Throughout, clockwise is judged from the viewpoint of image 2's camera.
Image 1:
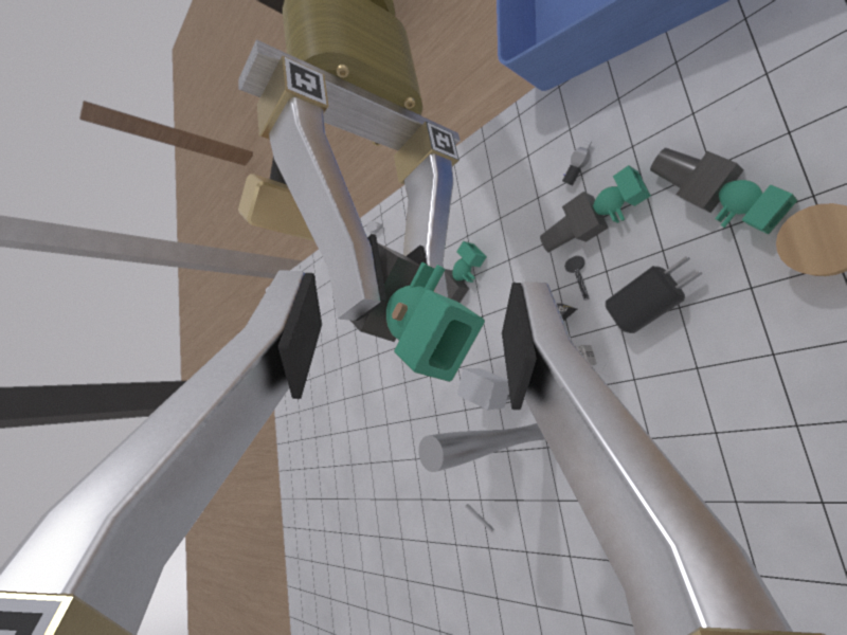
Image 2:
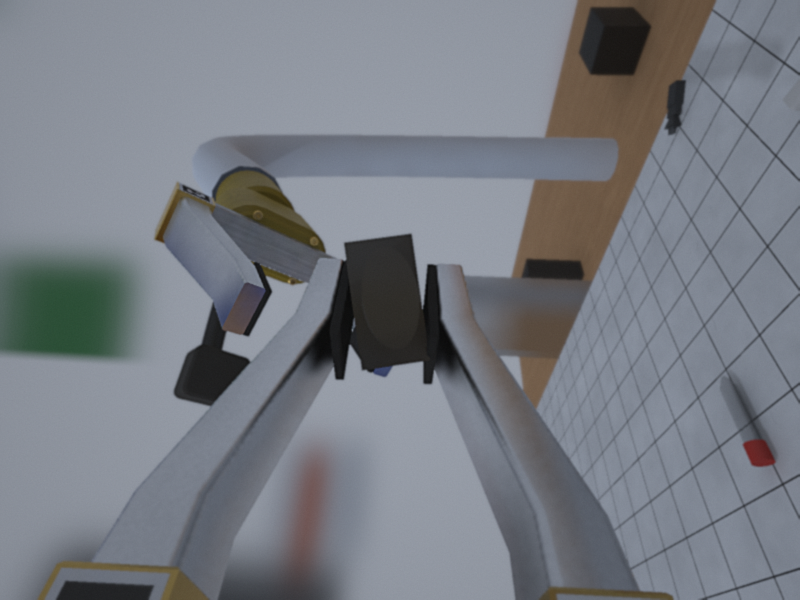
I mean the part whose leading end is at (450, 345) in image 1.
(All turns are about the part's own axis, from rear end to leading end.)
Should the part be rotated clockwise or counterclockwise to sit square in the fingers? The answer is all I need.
Clockwise
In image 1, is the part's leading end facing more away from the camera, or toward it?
Toward
